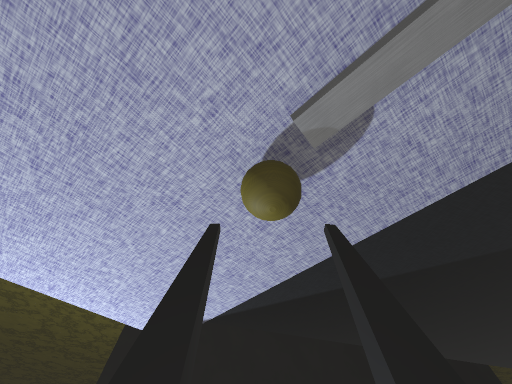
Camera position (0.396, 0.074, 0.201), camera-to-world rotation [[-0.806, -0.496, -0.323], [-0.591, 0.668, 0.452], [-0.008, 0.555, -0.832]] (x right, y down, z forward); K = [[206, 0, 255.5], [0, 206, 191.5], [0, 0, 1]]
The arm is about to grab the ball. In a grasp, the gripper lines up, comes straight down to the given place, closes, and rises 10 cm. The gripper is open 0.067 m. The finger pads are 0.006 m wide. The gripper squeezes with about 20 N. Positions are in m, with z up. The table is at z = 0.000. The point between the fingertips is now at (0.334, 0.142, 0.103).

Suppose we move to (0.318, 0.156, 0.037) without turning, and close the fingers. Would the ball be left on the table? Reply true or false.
false

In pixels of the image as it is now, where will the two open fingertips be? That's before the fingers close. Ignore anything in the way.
(237, 195) and (307, 195)

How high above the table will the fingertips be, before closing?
0.037 m

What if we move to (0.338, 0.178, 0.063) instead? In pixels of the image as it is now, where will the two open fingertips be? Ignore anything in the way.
(202, 216) and (279, 217)

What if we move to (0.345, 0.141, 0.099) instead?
(207, 213) and (312, 214)
